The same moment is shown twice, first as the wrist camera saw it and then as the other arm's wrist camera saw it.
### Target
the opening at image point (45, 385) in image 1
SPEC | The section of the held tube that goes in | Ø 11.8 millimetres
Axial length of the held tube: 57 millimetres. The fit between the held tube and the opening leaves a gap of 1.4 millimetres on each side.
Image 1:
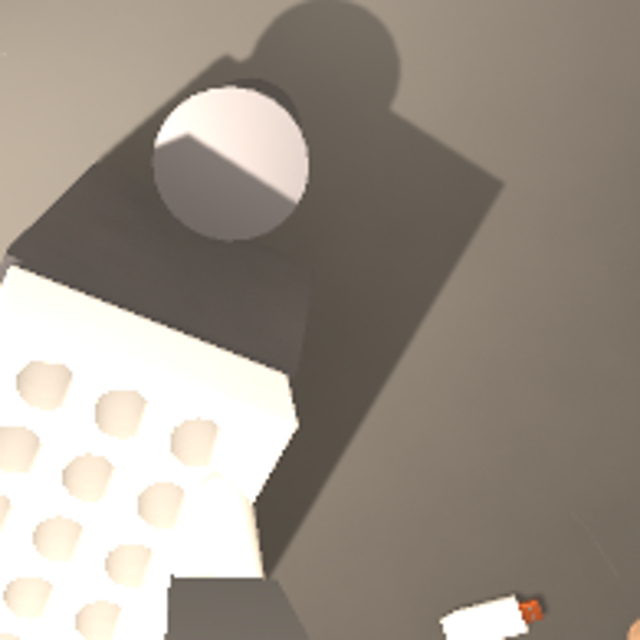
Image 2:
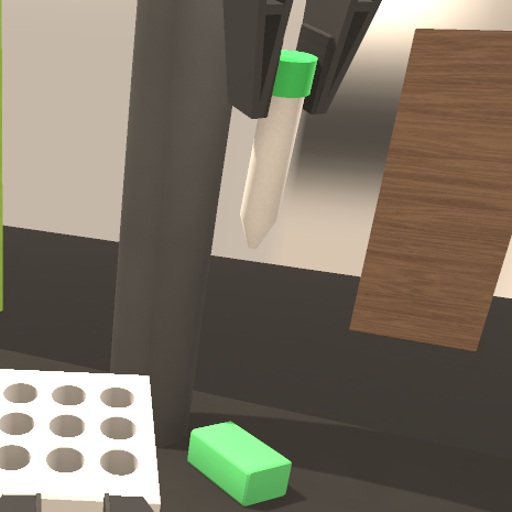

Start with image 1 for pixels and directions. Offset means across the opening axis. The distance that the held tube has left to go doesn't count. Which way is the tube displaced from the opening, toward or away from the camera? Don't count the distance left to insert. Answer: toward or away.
toward
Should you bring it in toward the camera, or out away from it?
Out away from it
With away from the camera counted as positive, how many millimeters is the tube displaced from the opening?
-27.3 mm
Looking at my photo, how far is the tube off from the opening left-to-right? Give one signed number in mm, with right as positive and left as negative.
+34.7 mm
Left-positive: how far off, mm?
-34.7 mm
